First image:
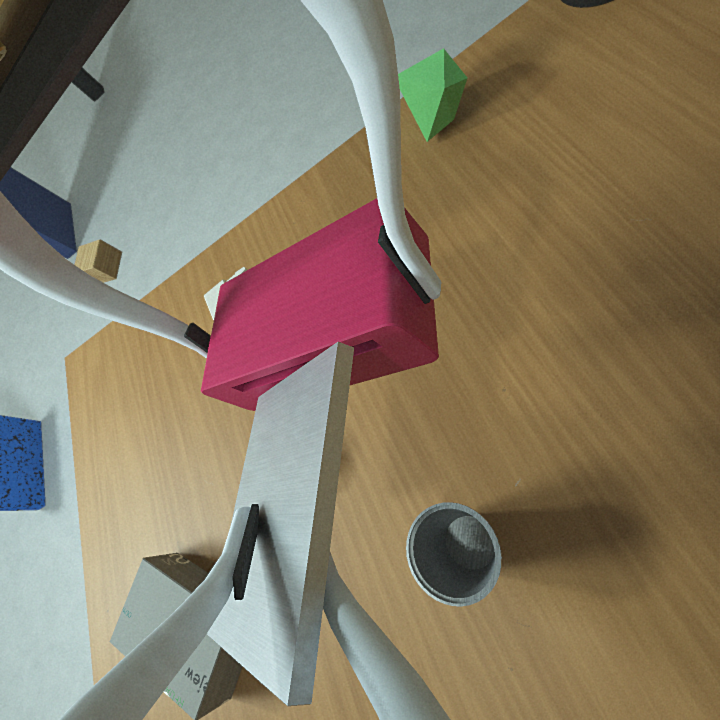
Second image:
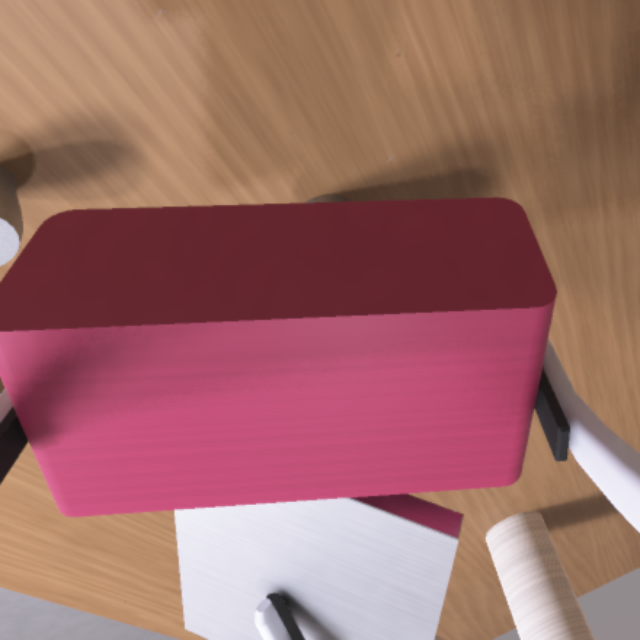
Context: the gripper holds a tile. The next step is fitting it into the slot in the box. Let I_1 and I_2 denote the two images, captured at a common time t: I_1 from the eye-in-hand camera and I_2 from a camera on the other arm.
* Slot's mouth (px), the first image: (298, 369)
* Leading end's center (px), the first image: (298, 376)
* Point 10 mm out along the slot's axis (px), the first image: (296, 399)
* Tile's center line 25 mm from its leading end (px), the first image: (284, 455)
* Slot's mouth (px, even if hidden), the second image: (310, 463)
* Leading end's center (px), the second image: (310, 470)
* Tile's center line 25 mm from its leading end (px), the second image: (305, 547)
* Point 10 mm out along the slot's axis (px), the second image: (312, 493)
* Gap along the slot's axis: 0.0023 m
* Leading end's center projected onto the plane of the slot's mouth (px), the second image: (309, 463)
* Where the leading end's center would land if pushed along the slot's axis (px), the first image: (298, 369)
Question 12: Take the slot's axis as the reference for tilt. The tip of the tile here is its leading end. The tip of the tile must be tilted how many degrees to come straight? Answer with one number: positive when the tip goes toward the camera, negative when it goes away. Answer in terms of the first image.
-2°
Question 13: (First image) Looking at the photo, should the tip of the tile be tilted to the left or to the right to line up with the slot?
To the left.
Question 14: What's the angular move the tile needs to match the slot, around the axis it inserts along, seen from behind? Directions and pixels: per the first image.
21 degrees clockwise
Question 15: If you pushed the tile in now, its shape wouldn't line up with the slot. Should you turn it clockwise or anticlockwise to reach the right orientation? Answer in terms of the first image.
Turn it clockwise.
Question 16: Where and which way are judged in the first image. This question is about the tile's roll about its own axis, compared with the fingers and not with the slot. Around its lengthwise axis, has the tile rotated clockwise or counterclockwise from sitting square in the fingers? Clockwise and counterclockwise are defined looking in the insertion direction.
Clockwise
